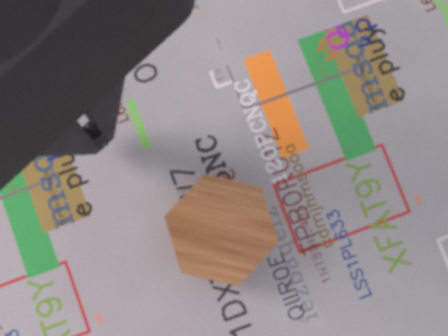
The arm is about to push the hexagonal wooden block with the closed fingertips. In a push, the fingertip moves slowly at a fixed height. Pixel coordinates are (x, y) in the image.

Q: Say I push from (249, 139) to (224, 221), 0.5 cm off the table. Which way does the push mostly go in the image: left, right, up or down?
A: down

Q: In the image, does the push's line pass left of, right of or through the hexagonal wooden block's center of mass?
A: Through it

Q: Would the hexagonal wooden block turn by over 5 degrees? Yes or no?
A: No
